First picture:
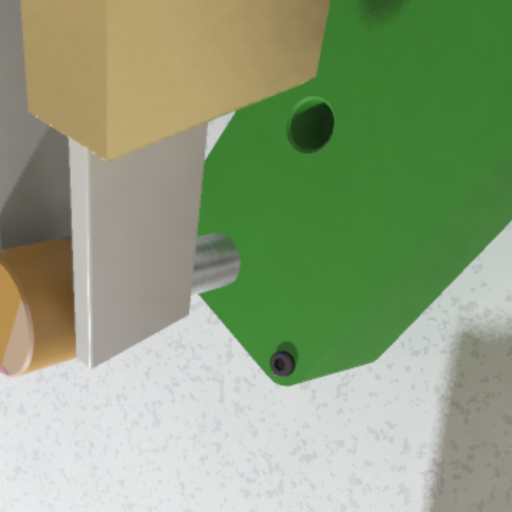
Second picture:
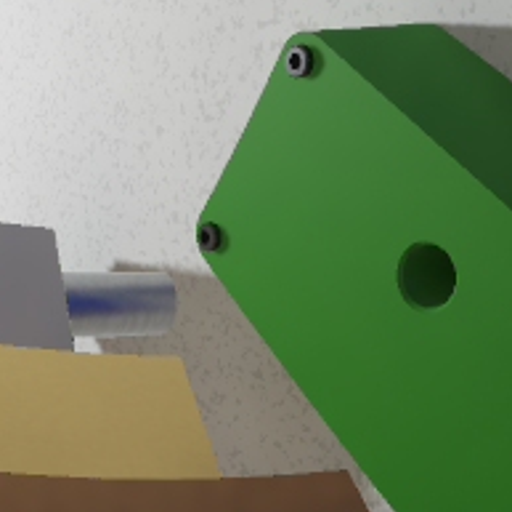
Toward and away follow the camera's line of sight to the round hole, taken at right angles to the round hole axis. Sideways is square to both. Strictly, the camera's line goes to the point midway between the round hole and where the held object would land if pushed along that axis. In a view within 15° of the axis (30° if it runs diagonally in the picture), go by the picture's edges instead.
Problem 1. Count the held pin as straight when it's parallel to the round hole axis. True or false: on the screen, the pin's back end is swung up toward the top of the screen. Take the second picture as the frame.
True
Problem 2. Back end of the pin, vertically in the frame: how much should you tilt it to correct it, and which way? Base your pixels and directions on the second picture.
8°, down
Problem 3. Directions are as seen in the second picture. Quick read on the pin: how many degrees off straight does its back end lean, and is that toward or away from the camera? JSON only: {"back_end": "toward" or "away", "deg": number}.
{"back_end": "away", "deg": 6}
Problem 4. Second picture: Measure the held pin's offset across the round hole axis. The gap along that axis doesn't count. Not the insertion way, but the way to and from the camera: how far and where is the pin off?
25.5 mm too far from the camera
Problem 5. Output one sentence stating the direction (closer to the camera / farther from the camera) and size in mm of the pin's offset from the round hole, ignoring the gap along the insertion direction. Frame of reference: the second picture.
The pin is 25.5 mm farther from the camera.
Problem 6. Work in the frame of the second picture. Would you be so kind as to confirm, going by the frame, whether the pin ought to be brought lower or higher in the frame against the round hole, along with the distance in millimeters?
Lower, 7.7 mm
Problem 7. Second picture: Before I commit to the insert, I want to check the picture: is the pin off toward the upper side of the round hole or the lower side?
It's off toward the upper side in the picture.
